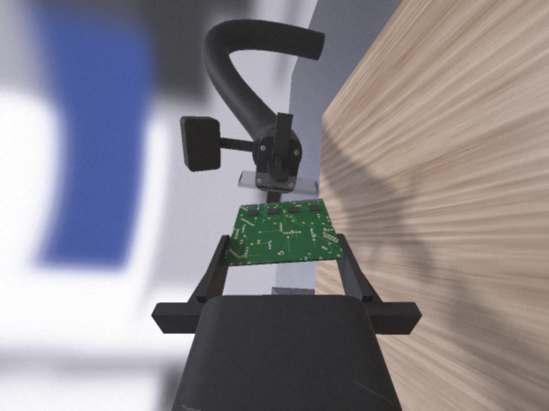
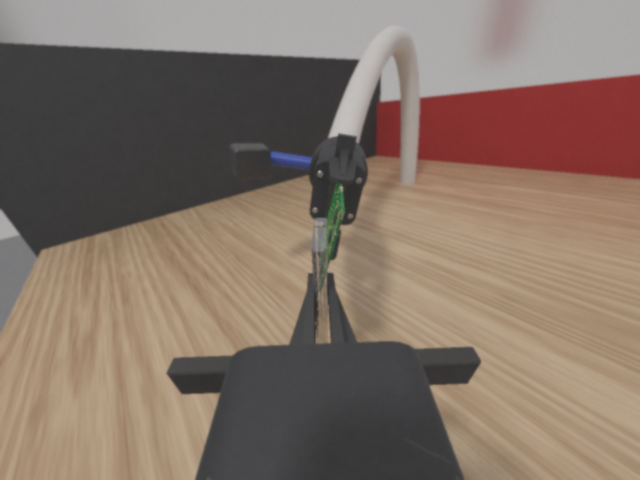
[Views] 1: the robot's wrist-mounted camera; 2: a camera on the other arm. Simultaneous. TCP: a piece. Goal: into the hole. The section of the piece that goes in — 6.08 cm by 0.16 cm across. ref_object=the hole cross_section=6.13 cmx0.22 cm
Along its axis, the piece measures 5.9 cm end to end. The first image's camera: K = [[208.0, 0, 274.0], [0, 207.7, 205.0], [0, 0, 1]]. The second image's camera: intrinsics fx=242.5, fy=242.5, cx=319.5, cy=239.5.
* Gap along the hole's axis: 13.8 mm
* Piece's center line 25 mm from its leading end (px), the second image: (330, 234)
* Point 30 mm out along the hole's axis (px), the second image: (323, 239)
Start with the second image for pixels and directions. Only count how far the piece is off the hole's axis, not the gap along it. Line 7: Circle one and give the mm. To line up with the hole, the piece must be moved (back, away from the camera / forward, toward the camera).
Forward, toward the camera, 1.5 mm
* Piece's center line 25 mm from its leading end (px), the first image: (281, 222)
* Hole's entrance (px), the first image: (279, 189)
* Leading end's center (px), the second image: (329, 257)
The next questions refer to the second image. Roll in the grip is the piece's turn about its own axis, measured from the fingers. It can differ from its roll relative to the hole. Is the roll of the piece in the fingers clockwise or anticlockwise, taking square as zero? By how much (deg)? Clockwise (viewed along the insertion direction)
4 degrees anticlockwise
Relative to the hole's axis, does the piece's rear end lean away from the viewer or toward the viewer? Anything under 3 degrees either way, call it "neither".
neither
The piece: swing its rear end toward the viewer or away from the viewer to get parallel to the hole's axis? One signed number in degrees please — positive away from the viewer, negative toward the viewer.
0
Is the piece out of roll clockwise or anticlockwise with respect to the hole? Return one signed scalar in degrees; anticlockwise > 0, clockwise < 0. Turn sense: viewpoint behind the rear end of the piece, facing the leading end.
+13
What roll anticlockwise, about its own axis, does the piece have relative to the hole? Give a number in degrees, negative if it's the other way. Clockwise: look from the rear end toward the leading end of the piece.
+13
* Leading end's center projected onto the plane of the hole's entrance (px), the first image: (280, 194)
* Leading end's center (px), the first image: (280, 202)
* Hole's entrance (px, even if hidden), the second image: (322, 271)
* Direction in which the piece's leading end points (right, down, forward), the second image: [-0.04, 0.56, -0.83]
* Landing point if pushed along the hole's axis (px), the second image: (329, 273)
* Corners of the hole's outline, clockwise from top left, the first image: (241, 183), (317, 192), (316, 195), (240, 185)
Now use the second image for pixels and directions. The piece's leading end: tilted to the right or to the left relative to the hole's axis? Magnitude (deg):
0 degrees
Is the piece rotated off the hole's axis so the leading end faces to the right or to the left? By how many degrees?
0 degrees
